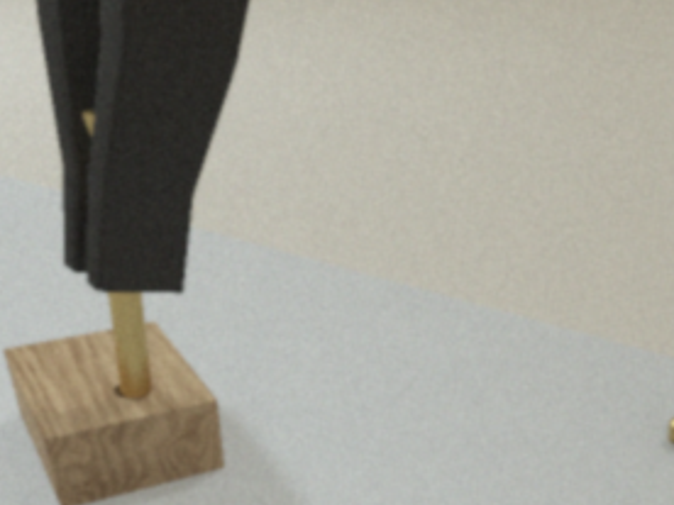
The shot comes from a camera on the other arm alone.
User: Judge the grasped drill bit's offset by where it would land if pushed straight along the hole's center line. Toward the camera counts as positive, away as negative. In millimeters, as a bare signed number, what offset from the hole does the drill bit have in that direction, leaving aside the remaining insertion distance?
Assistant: 2.8
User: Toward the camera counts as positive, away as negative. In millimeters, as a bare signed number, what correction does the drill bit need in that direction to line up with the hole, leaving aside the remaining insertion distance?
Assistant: -2.8
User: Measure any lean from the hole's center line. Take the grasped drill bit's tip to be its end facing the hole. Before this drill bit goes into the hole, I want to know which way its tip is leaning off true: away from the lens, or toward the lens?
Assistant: Away from the lens
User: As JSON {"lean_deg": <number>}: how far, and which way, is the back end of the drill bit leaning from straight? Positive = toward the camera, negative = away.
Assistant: {"lean_deg": 5.0}
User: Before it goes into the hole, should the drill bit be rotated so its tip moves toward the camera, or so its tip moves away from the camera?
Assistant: It should be rotated so its tip moves toward the camera.
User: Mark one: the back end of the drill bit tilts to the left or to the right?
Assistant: right
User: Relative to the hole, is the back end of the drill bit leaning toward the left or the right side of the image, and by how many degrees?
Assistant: Toward the right side, 2.5 degrees
